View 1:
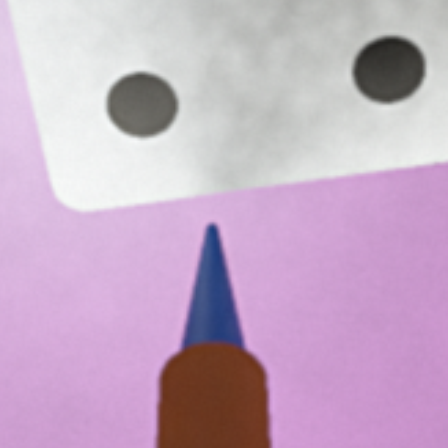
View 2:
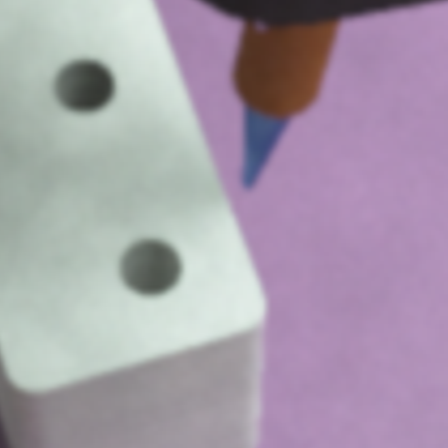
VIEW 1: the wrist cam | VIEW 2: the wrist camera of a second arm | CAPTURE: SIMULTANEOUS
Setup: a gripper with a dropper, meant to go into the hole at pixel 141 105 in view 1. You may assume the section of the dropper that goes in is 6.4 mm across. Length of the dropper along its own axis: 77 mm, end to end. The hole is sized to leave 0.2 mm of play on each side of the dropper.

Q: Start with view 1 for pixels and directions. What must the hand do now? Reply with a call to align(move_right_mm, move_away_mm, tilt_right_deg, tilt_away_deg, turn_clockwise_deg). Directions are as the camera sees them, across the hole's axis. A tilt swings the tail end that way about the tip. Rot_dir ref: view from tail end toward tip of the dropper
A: align(-7.2, -11.2, -1, -7, 0)
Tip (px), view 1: [212, 228]
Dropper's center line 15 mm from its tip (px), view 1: [212, 332]
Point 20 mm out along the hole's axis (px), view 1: [130, 209]
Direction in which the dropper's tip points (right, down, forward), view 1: [-0.01, -0.57, 0.82]
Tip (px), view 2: [247, 184]
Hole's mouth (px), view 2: [150, 267]
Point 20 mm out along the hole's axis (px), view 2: [146, 177]
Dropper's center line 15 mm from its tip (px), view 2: [267, 111]
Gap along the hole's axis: 0.0029 m
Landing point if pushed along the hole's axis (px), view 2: [247, 197]
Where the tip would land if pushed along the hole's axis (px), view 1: [212, 213]

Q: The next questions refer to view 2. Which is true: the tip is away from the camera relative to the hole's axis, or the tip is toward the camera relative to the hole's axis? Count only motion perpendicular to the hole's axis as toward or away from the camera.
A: Away

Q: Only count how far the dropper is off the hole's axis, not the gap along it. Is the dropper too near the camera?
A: No
